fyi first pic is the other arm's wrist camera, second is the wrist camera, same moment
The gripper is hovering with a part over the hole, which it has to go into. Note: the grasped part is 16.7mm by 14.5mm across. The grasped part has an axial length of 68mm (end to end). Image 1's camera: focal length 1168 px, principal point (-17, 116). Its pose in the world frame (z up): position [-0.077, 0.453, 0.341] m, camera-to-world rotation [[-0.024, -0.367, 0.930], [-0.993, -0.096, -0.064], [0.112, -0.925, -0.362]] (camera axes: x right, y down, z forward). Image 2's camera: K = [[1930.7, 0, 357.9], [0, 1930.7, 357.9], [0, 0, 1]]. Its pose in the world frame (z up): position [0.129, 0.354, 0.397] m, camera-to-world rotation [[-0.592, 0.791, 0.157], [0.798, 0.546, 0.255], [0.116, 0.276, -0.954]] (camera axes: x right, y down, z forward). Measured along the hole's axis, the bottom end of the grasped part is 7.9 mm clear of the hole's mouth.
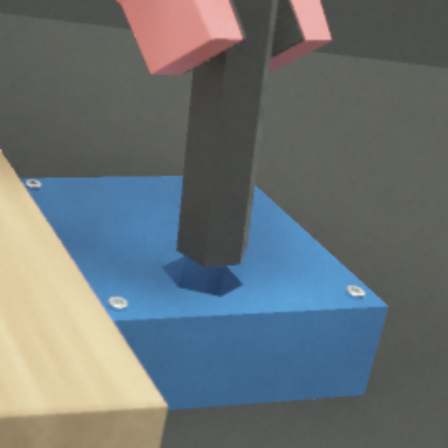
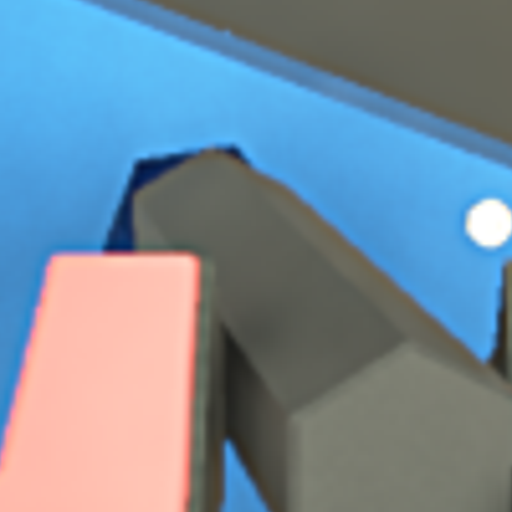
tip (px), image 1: (211, 249)
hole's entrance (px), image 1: (202, 275)
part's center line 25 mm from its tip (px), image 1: (222, 151)
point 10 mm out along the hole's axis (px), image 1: (210, 237)
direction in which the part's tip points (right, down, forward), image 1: [-0.01, 0.90, 0.44]
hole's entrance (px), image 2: (199, 235)
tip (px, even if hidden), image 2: (212, 234)
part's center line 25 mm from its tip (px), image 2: (267, 301)
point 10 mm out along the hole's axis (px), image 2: (203, 259)
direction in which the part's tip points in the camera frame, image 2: [-0.24, -0.27, 0.93]
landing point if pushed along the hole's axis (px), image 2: (208, 216)
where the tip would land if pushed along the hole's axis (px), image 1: (205, 280)
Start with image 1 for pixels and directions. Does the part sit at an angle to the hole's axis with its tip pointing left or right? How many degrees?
5 deg right
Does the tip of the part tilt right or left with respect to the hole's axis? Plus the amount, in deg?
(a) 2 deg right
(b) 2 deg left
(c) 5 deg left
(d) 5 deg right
d
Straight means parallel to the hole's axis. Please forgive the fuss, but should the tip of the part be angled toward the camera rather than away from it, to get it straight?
Yes
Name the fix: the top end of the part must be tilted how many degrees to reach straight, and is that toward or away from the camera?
6 degrees away from the camera
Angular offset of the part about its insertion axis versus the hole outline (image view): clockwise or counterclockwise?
counterclockwise
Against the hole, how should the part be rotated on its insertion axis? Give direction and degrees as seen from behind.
Clockwise 22°
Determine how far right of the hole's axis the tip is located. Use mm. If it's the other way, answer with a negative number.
0.9
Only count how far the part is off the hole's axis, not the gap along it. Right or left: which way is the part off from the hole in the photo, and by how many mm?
Right, 0.9 mm
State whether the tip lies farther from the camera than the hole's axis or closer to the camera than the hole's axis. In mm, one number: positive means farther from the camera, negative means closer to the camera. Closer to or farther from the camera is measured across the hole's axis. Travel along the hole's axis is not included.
-1.9
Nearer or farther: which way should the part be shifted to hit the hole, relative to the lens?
Farther
